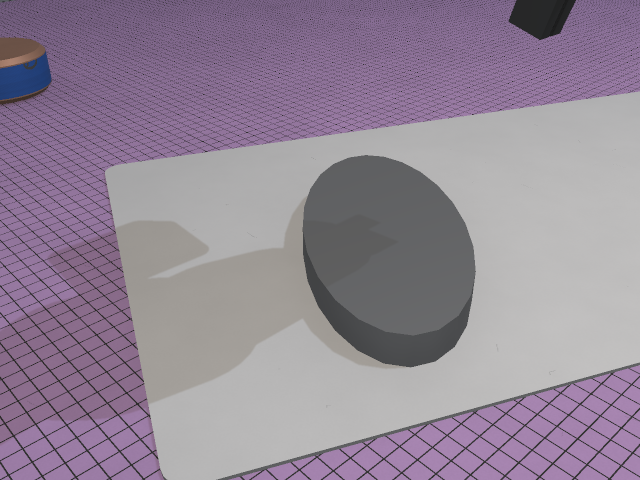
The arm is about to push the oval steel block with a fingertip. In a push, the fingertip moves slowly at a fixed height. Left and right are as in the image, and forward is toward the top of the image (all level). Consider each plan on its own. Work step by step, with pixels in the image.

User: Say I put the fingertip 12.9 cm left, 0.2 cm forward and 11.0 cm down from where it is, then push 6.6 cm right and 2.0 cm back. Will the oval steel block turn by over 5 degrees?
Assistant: Center of mass: (383, 239)
Path: (240, 251) to (376, 273)
Looking along the push, its line passes 3.4 cm right of the center of mass.
Pushing on the right turns it counterclockwise.
Answer: Yes

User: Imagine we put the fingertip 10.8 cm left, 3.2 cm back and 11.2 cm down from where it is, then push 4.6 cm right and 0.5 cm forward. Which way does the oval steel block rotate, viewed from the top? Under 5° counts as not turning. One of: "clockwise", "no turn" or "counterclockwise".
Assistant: Center of mass: (383, 239)
Path: (279, 294) to (379, 287)
Looking along the push, its line passes 4.1 cm right of the center of mass.
Pushing on the right turns it counterclockwise.
Answer: counterclockwise

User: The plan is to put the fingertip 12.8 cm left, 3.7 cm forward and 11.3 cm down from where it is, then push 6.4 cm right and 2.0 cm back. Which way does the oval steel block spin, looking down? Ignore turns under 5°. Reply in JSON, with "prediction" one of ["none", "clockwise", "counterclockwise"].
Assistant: Center of mass: (383, 239)
Path: (248, 221) to (367, 239)
The line of the push goes through the center of mass.
That leaves almost no lever to turn it.
Answer: {"prediction": "none"}
